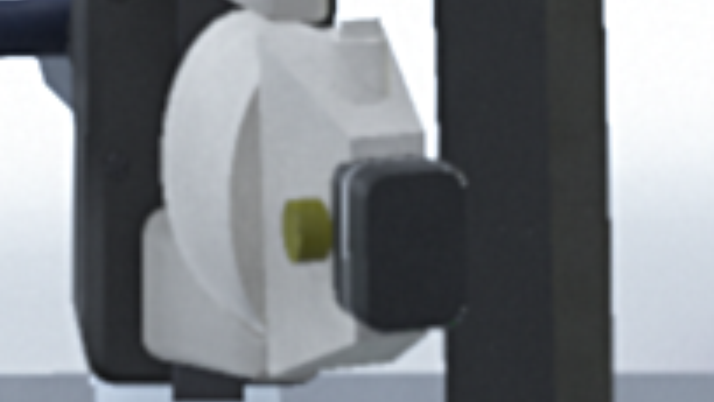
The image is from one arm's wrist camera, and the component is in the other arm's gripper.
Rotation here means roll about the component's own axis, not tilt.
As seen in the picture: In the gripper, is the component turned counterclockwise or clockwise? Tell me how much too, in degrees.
Counterclockwise, 3°
